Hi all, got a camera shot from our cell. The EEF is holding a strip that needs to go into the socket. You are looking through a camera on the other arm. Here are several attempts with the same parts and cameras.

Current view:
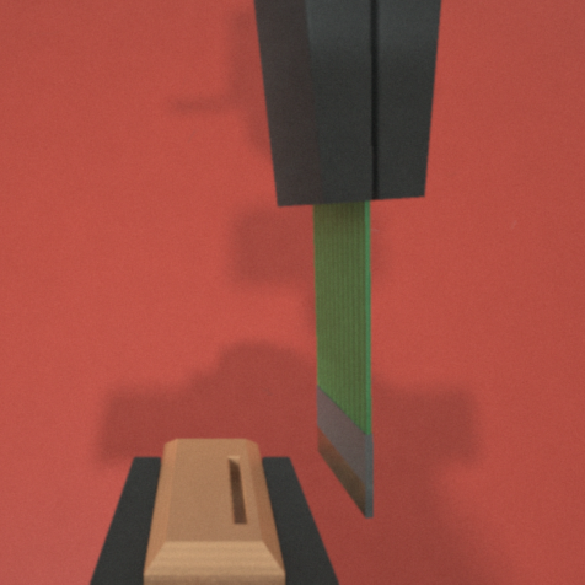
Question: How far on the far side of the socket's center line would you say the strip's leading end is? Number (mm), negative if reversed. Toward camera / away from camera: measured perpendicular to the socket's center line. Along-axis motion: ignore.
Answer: -5.4

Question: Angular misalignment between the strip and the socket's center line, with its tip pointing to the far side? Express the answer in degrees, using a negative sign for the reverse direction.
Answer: -1

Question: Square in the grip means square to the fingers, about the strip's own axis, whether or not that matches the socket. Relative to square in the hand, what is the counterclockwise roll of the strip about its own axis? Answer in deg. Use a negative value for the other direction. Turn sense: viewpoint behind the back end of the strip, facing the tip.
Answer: 0

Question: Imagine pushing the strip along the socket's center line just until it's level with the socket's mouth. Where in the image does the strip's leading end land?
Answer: (339, 525)

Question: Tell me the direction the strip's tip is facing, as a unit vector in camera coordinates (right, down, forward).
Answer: [0.07, 0.98, 0.17]

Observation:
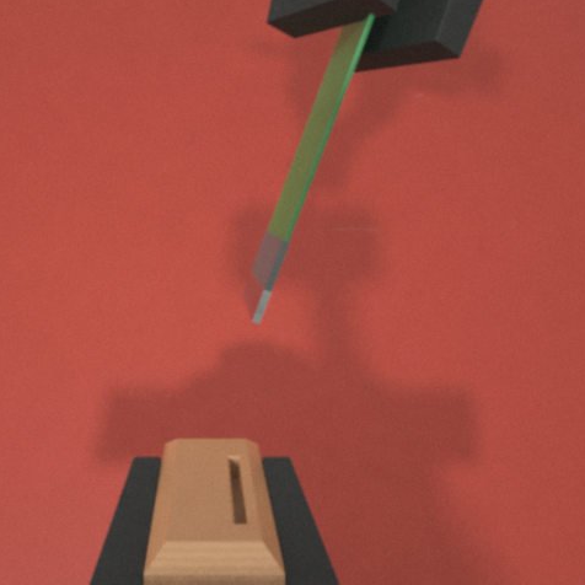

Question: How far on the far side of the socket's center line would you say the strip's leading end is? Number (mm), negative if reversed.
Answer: -1.1

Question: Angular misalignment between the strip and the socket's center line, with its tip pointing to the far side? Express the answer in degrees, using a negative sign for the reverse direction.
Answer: -2

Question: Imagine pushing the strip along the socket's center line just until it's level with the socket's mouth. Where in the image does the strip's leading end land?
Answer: (245, 491)

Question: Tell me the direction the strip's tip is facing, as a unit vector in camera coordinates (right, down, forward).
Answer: [-0.33, 0.93, 0.19]

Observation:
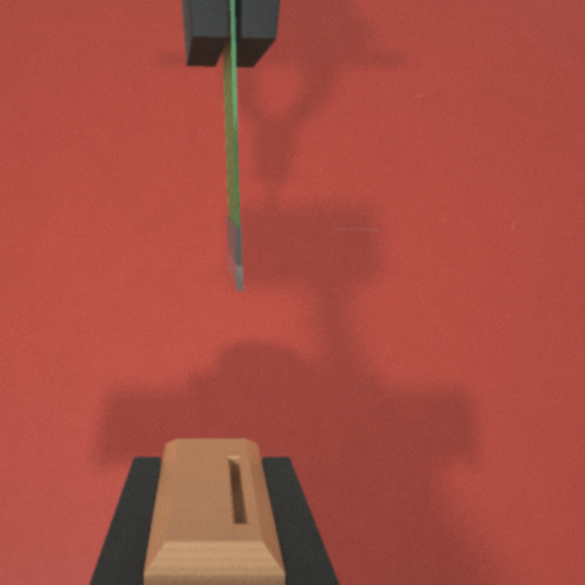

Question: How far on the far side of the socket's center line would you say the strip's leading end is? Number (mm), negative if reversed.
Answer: 16.6

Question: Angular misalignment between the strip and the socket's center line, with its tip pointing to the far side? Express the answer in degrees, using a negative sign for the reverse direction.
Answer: 5

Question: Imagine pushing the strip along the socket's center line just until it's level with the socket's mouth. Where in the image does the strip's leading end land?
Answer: (233, 428)

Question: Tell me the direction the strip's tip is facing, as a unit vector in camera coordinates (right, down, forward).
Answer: [0.05, 0.96, 0.28]

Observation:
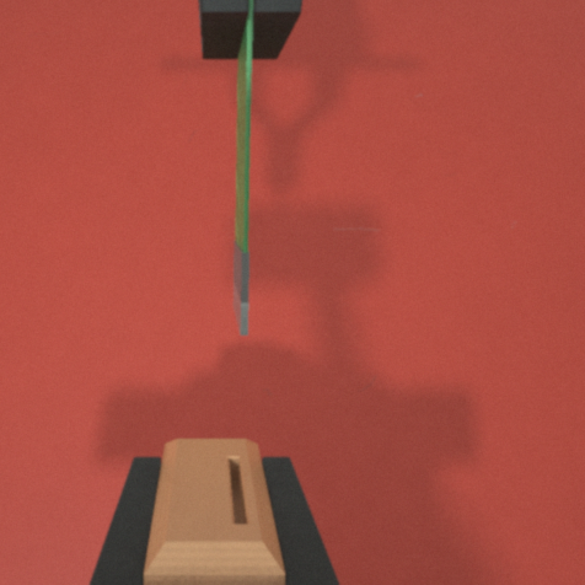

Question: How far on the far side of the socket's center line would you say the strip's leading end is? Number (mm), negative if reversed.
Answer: 0.0

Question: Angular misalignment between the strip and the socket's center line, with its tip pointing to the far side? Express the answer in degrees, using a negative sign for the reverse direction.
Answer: 0

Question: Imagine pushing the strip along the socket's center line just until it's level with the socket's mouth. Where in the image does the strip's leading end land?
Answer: (237, 486)

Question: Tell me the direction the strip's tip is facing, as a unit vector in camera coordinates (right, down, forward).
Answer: [0.00, 0.98, 0.20]

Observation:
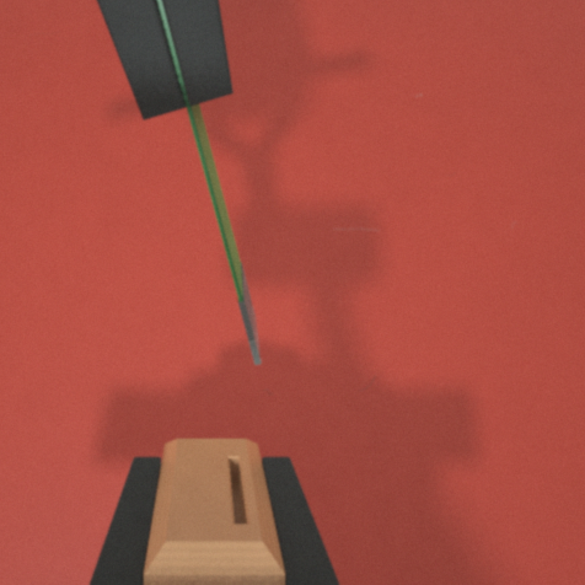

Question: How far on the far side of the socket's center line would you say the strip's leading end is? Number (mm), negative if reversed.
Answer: 7.7

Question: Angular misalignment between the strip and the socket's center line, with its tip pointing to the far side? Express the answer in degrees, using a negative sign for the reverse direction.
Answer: 13

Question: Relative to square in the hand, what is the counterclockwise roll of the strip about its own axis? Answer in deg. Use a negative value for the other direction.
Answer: 0

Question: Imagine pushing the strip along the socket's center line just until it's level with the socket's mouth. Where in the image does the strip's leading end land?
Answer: (252, 457)

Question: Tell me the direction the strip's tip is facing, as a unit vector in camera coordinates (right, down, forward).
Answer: [0.27, 0.89, 0.38]

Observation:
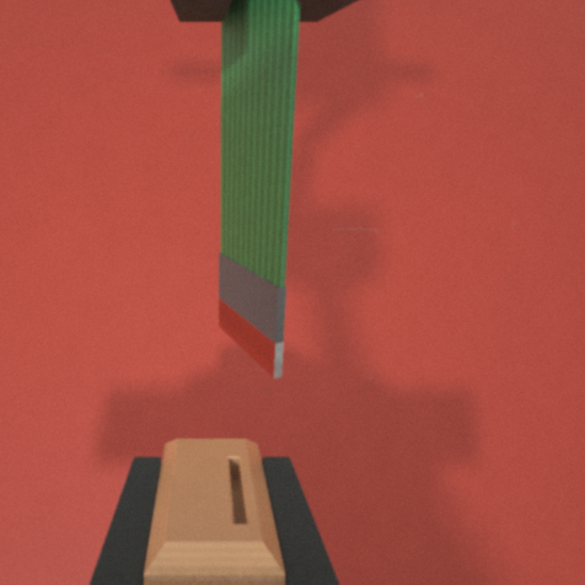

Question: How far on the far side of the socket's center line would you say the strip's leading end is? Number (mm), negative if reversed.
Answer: -8.1

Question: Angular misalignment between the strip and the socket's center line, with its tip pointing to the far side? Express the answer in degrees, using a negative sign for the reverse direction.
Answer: 8

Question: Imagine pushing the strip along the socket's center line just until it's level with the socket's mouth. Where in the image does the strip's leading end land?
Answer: (243, 525)

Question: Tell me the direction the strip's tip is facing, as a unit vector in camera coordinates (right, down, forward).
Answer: [0.01, 0.94, 0.33]

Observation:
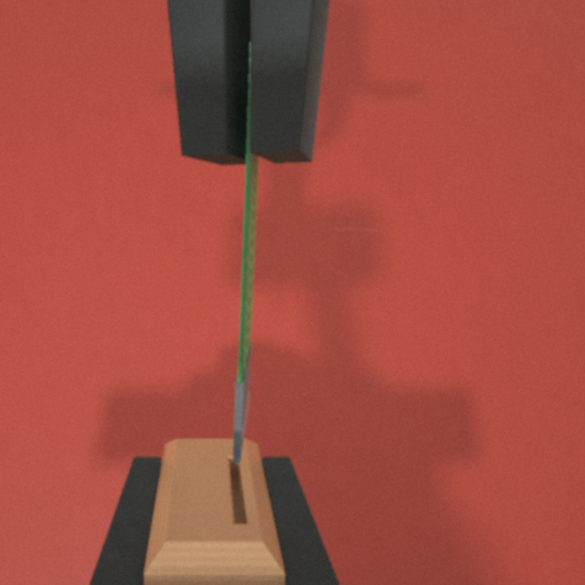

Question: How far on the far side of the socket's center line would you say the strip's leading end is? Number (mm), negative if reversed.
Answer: -4.5

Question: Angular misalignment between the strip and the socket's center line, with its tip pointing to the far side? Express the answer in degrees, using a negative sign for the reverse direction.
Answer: 0

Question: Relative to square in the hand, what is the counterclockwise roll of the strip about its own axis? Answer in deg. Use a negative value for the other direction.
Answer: 8

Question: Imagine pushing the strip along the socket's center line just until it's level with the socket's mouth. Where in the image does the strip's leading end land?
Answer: (240, 507)

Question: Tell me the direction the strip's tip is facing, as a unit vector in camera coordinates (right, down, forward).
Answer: [-0.02, 0.98, 0.21]
